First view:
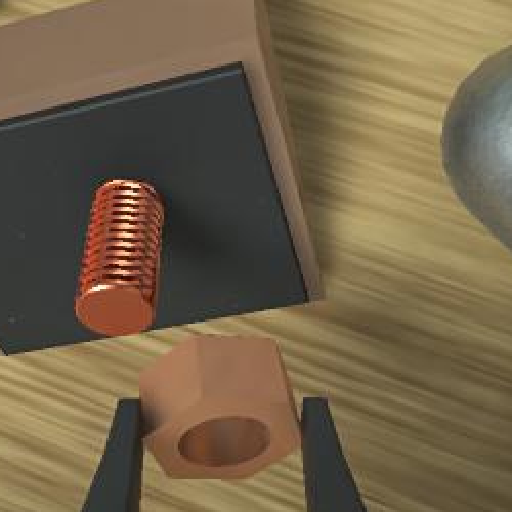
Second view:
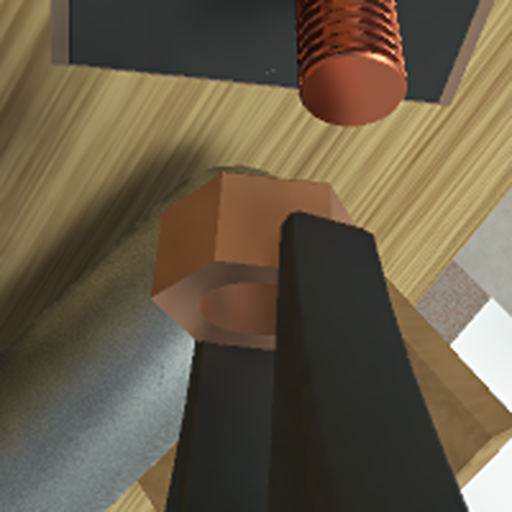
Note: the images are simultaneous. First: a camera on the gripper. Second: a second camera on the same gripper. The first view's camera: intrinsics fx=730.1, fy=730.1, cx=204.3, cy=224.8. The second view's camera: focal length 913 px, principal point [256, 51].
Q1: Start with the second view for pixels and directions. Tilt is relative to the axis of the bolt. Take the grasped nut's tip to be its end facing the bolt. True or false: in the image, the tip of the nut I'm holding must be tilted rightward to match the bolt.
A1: False

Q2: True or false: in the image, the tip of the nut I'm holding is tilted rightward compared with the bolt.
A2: True

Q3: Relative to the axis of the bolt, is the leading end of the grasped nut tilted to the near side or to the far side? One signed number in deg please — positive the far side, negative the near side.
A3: -6

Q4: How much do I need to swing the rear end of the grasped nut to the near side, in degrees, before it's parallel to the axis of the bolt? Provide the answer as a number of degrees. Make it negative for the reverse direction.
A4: 6

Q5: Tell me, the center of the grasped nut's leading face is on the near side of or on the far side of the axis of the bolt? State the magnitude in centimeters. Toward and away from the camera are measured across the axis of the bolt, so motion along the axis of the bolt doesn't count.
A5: 0.9 cm to the far side

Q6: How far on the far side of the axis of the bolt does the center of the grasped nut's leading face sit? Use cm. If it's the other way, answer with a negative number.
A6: 0.9

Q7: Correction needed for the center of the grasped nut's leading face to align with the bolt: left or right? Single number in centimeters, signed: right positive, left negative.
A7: 0.9

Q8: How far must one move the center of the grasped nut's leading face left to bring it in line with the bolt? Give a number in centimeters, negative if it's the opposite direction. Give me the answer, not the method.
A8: -0.9
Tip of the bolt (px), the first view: [114, 312]
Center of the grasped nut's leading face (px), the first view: [216, 377]
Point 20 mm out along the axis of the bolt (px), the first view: [95, 466]
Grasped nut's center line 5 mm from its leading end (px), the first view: [221, 414]
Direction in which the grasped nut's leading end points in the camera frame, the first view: [-0.11, -0.68, 0.72]
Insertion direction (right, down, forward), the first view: [0.01, -0.69, 0.73]
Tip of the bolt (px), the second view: [352, 92]
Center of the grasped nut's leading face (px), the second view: [263, 222]
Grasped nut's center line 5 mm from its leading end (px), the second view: [260, 272]
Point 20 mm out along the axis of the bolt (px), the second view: [371, 289]
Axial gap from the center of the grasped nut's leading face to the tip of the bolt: 0.7 cm
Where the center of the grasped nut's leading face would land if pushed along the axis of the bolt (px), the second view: [263, 163]
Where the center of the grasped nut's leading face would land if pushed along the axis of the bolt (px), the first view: [216, 330]
